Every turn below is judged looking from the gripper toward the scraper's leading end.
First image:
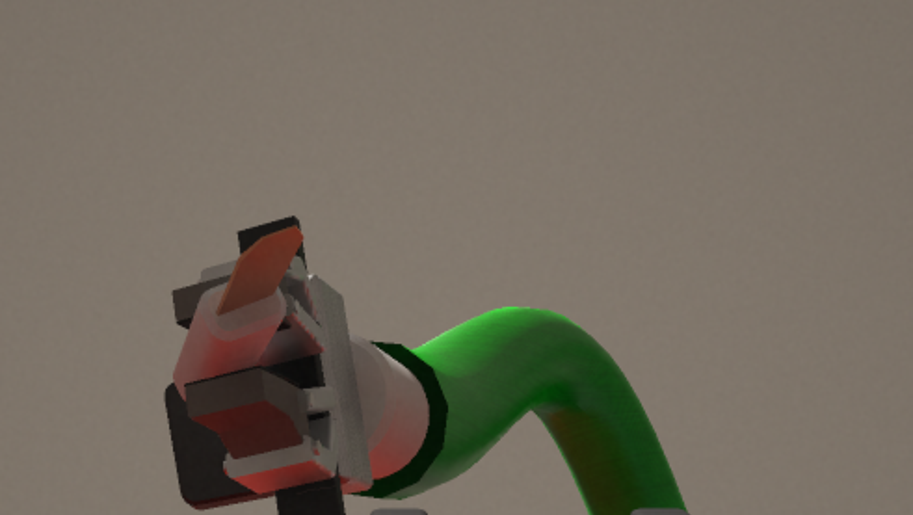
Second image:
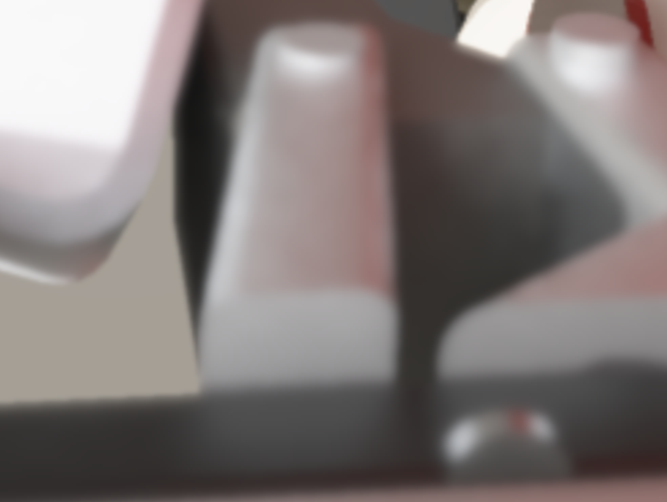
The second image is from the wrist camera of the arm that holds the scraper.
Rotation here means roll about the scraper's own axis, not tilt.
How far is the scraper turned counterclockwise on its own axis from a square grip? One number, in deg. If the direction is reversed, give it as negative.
-18
